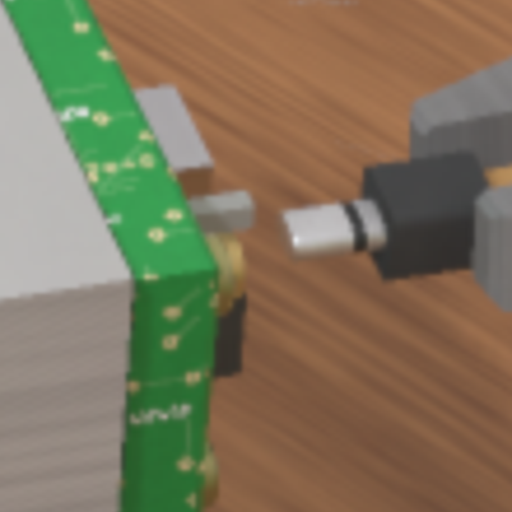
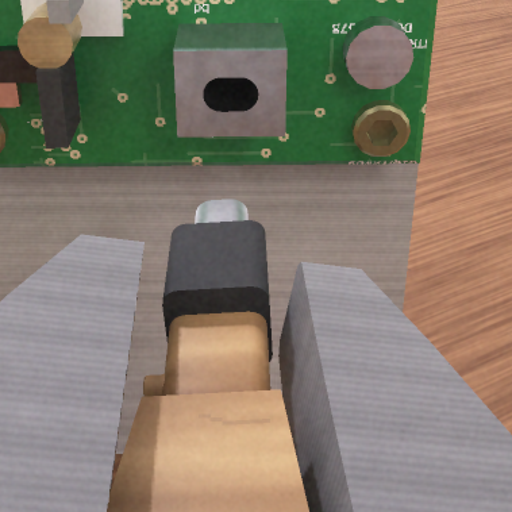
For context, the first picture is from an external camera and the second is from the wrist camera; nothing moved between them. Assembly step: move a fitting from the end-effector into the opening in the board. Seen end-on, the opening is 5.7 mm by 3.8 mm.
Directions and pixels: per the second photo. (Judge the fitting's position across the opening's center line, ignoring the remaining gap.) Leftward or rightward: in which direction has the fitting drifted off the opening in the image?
Leftward
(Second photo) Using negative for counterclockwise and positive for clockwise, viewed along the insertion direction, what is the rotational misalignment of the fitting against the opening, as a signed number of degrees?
-3.2°
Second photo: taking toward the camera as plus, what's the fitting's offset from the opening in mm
-8.9 mm
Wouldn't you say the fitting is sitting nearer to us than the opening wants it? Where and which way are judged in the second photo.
No
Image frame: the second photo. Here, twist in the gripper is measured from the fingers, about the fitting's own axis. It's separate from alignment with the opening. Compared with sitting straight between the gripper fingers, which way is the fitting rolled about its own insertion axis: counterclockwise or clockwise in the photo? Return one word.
counterclockwise
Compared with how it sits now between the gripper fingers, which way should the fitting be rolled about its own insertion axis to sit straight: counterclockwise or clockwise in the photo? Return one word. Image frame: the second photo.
clockwise
